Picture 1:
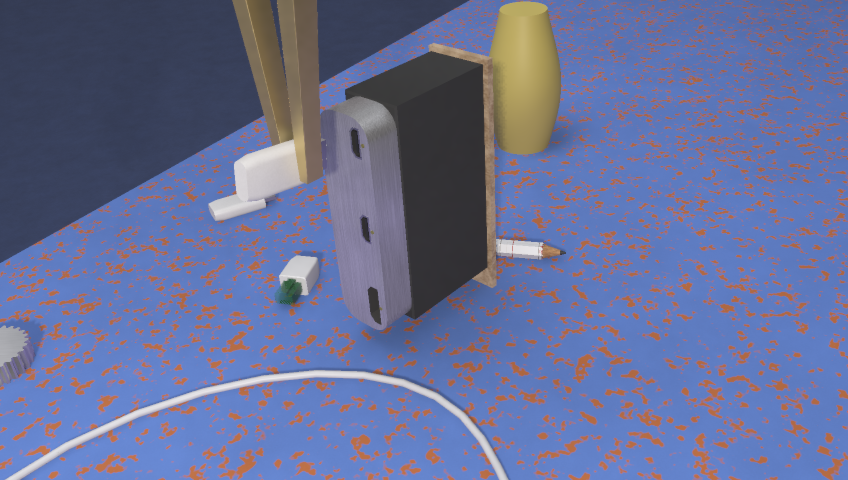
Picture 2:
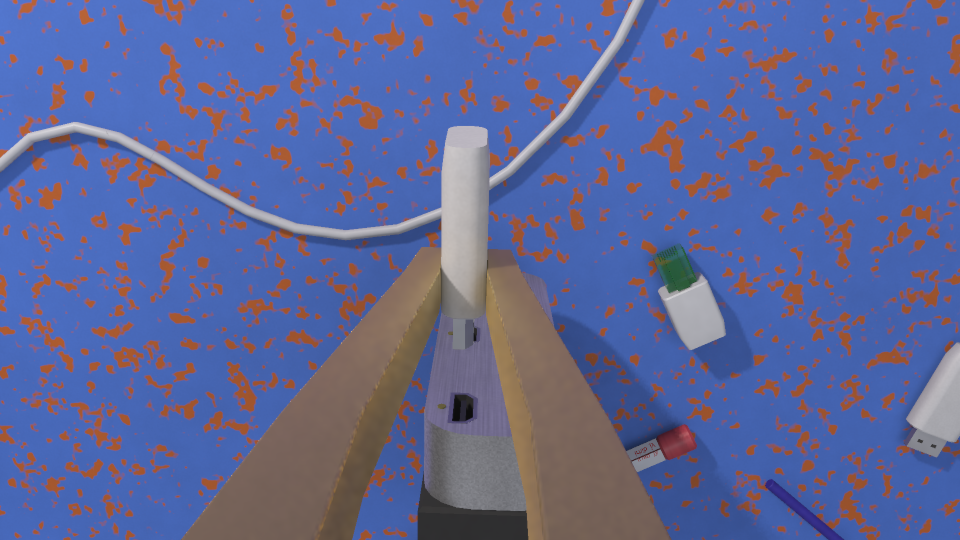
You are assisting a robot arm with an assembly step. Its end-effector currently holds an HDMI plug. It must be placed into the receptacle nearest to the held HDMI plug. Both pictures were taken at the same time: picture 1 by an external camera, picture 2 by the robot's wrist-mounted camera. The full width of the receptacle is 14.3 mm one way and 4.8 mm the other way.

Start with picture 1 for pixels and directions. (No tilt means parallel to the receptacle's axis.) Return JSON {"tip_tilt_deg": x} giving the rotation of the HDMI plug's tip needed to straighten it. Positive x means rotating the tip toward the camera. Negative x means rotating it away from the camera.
{"tip_tilt_deg": 4}
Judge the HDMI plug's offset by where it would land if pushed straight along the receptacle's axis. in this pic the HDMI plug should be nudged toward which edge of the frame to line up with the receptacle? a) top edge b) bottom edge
b
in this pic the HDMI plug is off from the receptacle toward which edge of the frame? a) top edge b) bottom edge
a
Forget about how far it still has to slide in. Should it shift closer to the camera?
No
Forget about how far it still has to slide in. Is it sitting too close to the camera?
Yes
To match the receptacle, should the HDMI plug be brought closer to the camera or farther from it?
Farther
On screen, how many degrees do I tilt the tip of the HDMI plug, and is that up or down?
6°, up
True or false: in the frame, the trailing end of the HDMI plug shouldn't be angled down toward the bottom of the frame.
False
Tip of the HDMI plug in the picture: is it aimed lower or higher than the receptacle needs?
lower
